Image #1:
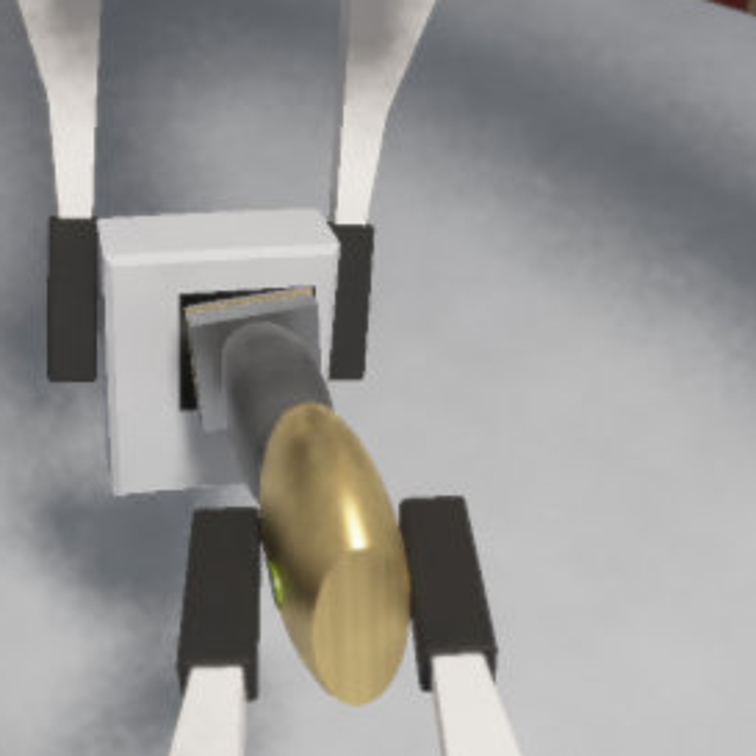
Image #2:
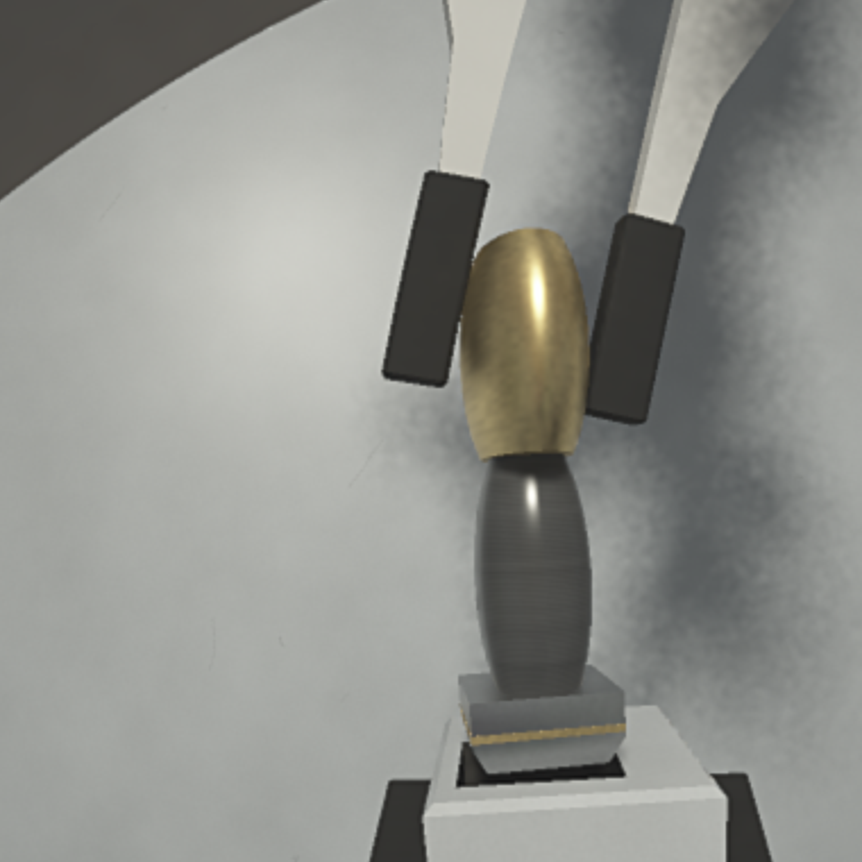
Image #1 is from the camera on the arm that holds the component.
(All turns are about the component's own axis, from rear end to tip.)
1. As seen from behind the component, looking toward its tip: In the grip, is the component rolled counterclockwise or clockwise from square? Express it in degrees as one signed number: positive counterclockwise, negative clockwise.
0

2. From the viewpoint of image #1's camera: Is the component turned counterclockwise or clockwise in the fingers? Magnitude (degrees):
0°
